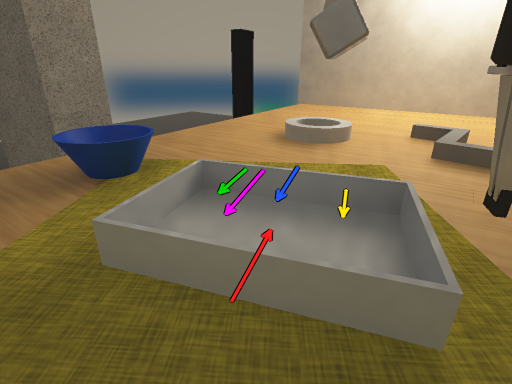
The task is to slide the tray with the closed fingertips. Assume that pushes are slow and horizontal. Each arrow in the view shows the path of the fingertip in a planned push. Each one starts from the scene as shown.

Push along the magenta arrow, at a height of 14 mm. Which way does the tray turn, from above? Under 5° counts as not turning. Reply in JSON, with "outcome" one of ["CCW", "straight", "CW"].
{"outcome": "CCW"}

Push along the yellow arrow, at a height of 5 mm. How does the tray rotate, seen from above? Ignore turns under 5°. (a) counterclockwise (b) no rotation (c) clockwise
c
